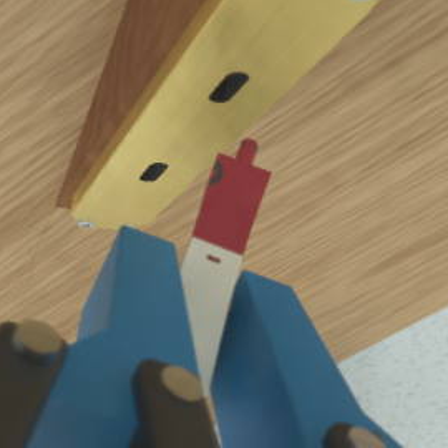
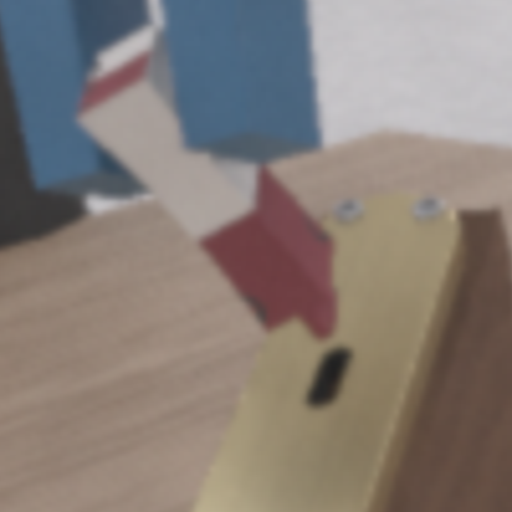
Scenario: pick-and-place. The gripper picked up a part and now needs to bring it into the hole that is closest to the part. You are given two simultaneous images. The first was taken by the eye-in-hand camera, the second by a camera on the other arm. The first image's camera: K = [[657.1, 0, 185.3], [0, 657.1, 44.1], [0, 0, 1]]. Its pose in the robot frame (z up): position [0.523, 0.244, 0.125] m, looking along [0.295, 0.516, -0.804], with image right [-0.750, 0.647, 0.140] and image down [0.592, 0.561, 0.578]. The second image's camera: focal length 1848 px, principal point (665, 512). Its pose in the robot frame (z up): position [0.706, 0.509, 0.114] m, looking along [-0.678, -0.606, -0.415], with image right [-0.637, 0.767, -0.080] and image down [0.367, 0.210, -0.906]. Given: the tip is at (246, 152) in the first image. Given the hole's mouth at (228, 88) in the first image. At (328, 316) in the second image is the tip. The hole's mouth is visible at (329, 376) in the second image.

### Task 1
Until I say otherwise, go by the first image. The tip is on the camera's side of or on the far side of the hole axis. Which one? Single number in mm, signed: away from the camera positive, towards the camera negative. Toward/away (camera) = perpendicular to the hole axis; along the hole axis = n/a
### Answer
3.0

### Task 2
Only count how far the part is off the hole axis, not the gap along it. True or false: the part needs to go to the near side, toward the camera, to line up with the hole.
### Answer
True

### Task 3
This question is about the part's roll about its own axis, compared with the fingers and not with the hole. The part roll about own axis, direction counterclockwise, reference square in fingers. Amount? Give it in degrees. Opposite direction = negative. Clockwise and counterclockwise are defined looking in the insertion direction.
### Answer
14.9

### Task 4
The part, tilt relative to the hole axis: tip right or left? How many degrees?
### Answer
Right, 18.6°

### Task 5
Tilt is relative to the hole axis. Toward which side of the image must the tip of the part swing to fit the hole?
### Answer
Left

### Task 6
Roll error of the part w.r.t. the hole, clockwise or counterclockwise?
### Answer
Counterclockwise

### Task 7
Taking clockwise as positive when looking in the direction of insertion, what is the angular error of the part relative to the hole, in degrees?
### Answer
-14.4°

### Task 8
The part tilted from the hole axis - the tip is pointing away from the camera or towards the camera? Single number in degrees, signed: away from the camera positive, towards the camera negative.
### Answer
7.4

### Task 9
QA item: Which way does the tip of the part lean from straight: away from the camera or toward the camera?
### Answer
The tip leans 7.4° away from the camera.
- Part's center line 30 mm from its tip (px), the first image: (194, 312)
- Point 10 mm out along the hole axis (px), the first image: (230, 135)
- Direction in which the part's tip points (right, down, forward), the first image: [0.32, -0.73, 0.60]
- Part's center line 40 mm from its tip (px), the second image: (126, 80)
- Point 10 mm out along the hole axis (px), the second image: (308, 321)
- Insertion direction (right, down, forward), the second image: [0.14, 0.68, 0.72]
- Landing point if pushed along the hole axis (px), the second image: (352, 384)
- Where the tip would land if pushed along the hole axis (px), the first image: (242, 95)
